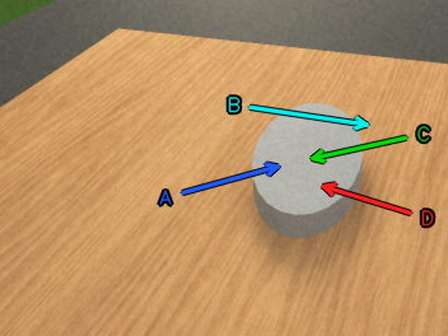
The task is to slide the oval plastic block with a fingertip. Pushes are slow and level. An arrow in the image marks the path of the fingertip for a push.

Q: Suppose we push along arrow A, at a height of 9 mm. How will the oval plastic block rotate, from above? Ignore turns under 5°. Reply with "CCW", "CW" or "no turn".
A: no turn
